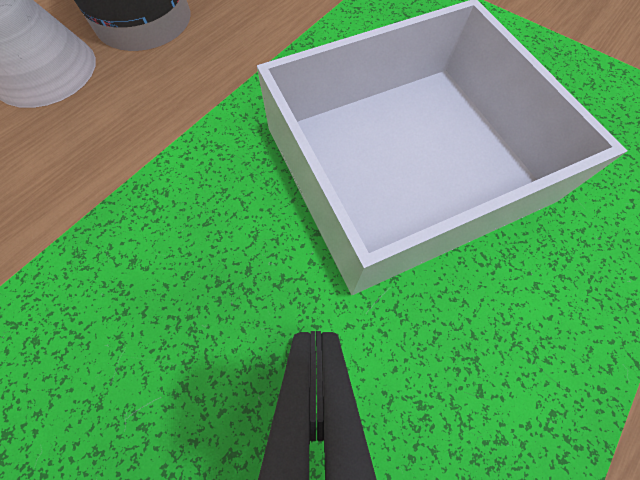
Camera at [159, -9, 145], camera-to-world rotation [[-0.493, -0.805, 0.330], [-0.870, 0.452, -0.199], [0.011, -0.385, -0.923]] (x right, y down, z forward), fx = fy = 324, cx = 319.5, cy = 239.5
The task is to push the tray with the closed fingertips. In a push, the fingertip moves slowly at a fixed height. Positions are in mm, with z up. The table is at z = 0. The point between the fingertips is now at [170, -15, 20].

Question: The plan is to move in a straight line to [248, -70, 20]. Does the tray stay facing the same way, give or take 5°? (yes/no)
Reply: no
